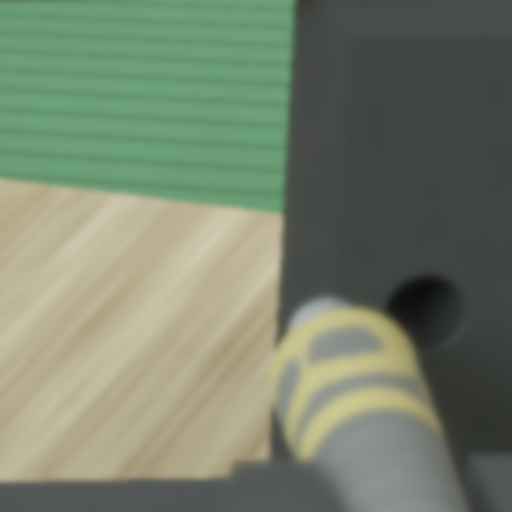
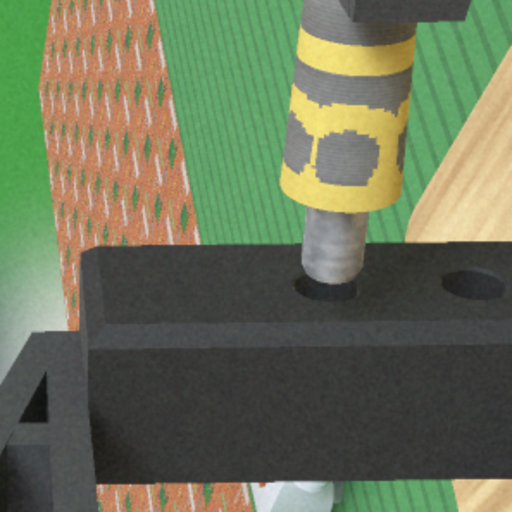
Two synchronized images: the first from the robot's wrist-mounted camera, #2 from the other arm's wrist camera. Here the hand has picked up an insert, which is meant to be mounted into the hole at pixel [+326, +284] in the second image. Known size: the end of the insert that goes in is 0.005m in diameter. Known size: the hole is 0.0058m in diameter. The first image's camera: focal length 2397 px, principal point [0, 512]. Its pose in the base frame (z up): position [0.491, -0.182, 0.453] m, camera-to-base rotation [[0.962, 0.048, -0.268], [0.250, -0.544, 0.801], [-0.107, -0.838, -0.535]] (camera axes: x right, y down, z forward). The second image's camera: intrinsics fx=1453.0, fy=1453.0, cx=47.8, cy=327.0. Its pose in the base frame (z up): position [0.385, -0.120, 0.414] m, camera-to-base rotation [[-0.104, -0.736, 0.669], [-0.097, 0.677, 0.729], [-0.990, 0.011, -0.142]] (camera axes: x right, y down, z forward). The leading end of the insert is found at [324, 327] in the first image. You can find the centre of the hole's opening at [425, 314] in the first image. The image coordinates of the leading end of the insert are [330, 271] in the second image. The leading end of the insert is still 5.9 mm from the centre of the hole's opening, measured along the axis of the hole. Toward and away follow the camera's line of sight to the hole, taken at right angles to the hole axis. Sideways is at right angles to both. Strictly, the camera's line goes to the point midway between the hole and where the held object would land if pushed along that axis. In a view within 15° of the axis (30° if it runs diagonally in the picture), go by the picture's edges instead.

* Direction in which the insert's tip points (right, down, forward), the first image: [-0.04, -0.48, 0.88]
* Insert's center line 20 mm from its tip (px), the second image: [356, 40]
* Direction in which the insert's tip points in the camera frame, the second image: [0.00, 0.86, 0.51]
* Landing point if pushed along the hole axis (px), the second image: [324, 331]
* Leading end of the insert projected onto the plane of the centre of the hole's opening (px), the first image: [311, 293]
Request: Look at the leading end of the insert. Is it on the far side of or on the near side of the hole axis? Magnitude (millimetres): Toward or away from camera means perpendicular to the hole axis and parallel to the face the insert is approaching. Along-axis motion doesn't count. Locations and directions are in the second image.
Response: Near side, 8 mm
